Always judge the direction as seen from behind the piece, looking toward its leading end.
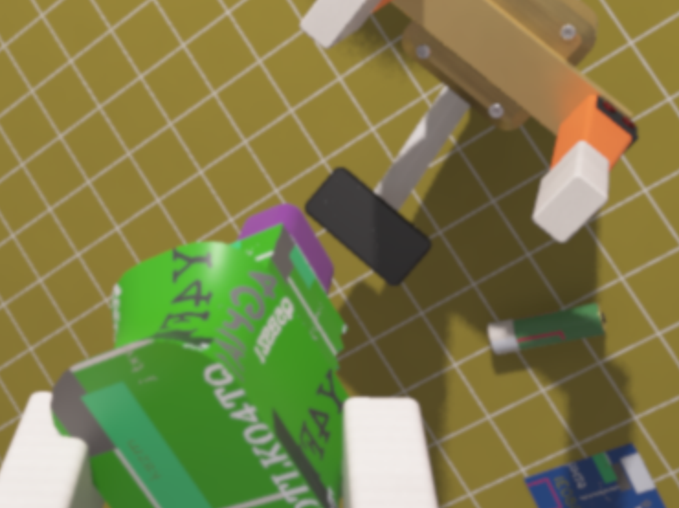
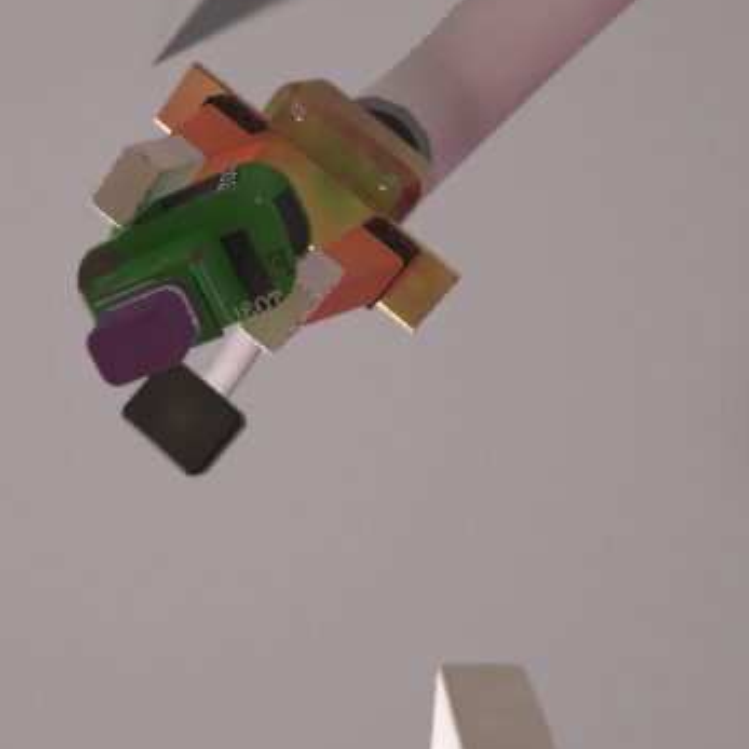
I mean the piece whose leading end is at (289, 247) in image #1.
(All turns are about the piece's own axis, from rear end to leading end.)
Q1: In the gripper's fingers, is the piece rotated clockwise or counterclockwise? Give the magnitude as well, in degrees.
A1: Counterclockwise, 29.5°
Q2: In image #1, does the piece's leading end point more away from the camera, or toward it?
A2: Away
